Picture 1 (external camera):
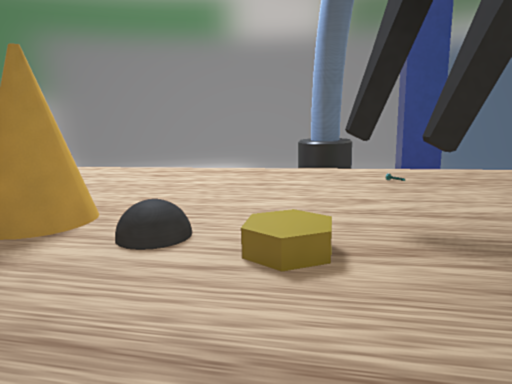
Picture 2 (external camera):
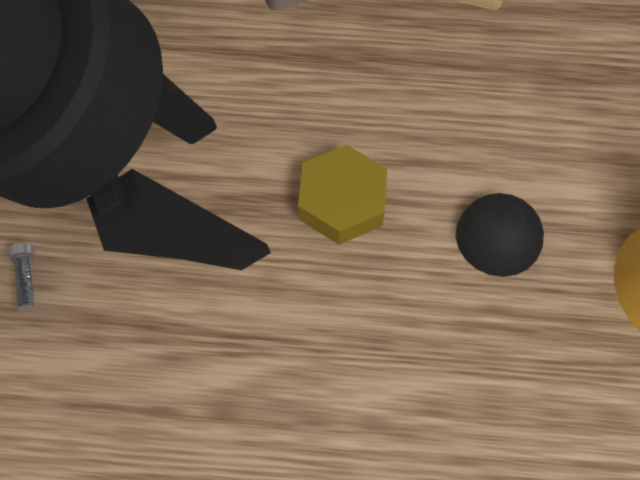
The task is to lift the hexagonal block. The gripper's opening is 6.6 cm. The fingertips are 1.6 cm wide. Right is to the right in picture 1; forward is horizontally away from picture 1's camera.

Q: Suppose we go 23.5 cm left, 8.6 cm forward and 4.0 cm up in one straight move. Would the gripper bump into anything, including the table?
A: Yes.
